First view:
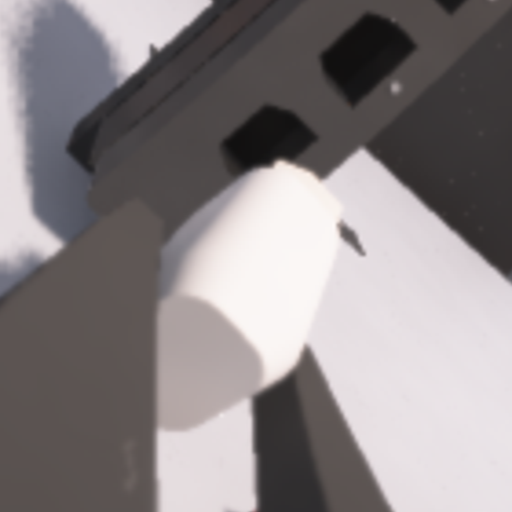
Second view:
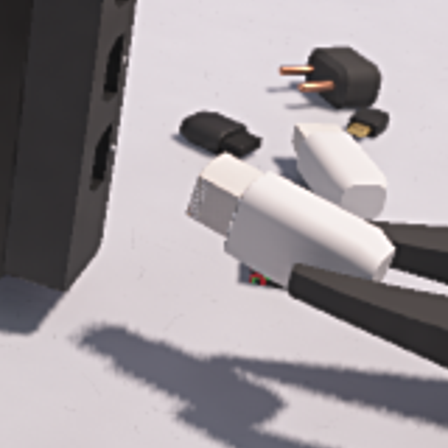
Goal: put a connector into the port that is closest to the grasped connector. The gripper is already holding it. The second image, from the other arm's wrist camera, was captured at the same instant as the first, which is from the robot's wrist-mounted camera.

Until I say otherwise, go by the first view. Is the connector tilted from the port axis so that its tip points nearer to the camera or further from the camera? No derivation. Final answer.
further
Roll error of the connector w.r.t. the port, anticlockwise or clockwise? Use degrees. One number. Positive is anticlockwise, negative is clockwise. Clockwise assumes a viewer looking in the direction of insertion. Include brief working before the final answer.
Across its tip, its midline runs from [251, 182] to [302, 237]
Matched to the port, that would run from [251, 182] to [302, 237]
So it's rolled about 0°
Answer: 0
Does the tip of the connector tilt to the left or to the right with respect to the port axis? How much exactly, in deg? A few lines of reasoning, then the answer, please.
Tip at [276, 210]
50 mm back along its center line: [188, 351]
If it were straight, that would be at [314, 395]
The difference has a component of 114.2 px to the left
At about 9.1 px/mm, that's 114.2 / 9.1 = 12.5 mm
Its tail end leans asin(12.5 / 50) = 14° that way, so its tip points to the right
Answer: 14° right
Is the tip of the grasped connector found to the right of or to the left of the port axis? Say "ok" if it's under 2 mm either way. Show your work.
Tip at [276, 210], port at [264, 145]
Gap along the axis ≈ 29.7 mm
Pushed straight in, it lands at [263, 145]
Its miss has a component of 0.7 px to the left
Scale that way ≈ 5.04 px/mm
Offset = 0.7 / 5.04 = 0.1 mm
Answer: ok
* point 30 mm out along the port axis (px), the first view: [277, 210]
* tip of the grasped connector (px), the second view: [203, 187]
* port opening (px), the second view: [100, 160]
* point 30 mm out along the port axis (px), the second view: [204, 187]
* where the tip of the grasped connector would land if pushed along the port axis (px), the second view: [100, 160]
